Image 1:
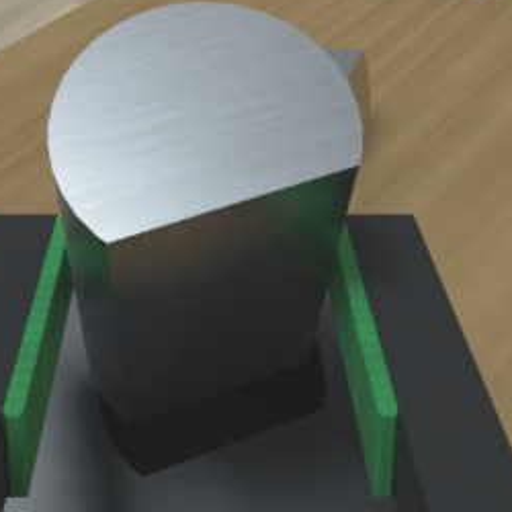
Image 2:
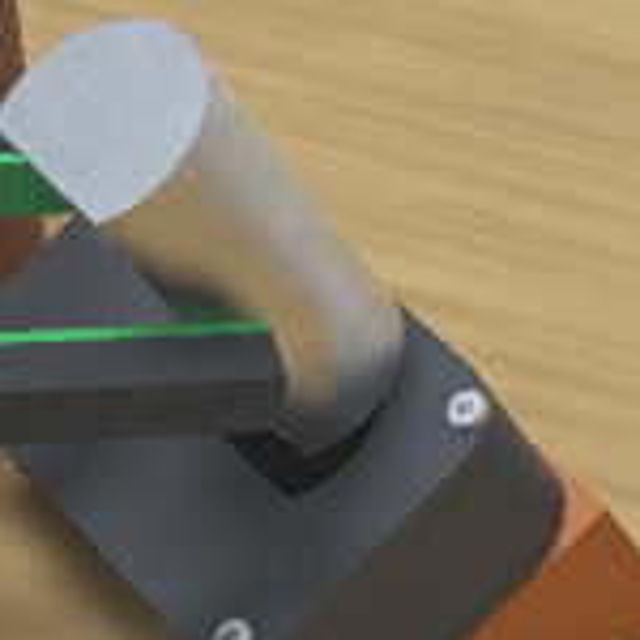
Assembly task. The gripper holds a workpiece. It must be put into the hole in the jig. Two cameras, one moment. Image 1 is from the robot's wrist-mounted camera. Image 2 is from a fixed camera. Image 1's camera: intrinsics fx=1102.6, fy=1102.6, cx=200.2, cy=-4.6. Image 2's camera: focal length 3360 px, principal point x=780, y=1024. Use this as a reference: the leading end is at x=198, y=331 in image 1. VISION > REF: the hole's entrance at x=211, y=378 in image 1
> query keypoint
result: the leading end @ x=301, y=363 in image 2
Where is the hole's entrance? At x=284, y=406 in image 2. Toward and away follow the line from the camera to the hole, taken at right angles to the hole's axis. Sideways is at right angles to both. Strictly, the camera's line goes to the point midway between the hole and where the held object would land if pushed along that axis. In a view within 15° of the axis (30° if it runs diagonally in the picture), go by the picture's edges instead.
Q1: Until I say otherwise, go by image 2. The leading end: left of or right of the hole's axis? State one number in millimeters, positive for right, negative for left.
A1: 6.0
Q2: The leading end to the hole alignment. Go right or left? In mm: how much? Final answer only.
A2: 6.0 mm left
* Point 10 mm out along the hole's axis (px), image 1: x=211, y=354
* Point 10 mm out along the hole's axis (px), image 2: x=252, y=369
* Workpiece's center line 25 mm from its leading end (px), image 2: x=219, y=267
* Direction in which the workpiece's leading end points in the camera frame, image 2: [0.35, 0.38, 0.86]
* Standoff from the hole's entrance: 4.0 mm
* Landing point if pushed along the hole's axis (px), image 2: x=313, y=378
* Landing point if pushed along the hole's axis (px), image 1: x=197, y=341
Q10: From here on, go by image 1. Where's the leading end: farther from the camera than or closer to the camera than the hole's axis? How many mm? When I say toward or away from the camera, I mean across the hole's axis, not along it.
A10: 5.7 mm farther
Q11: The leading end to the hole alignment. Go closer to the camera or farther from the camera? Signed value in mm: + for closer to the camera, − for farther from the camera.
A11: 5.7
